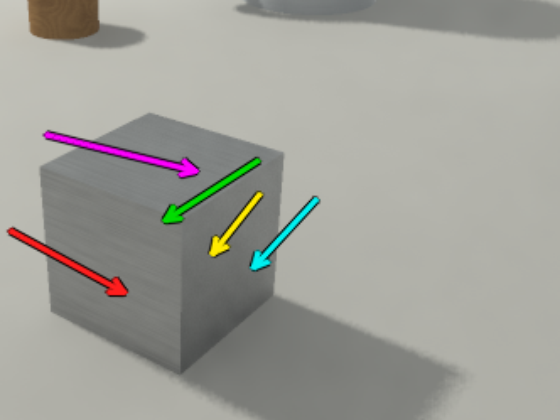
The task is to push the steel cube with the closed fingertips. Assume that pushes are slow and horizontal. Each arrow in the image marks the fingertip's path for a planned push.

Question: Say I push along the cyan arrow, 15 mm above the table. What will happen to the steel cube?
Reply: It slides, and turns clockwise by about 25° (seen from above).
